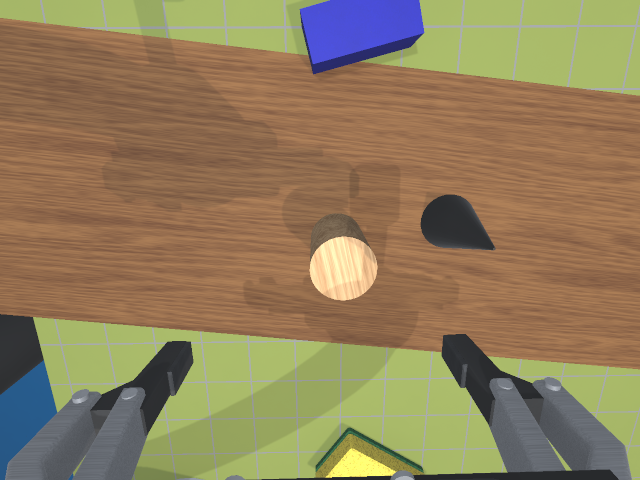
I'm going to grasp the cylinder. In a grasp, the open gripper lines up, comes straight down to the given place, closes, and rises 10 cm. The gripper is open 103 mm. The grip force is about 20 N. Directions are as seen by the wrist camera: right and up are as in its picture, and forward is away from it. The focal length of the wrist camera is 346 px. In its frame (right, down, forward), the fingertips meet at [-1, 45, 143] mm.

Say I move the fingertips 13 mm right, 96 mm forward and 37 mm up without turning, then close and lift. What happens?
It's held firmly, and lifts cleanly.
